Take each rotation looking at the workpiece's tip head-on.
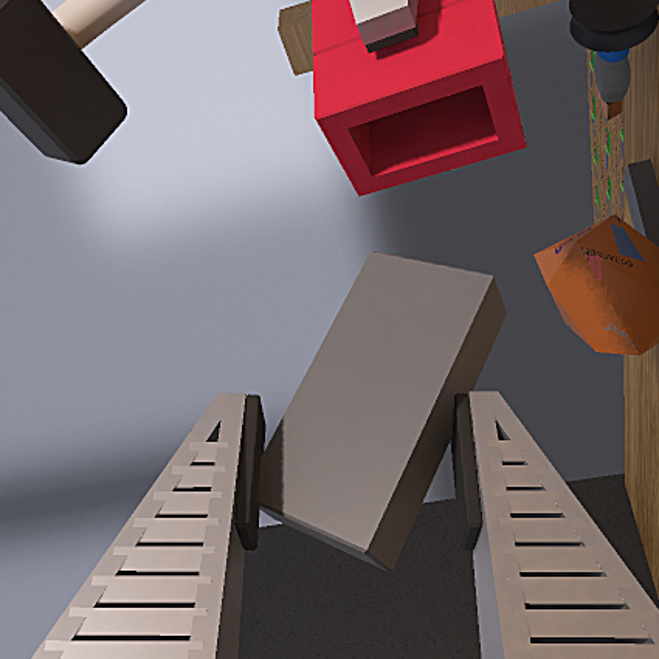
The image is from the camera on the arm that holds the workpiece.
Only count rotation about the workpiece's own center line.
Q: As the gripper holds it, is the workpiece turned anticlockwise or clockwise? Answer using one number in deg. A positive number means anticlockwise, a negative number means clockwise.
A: -22
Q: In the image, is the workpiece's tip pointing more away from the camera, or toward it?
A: Away
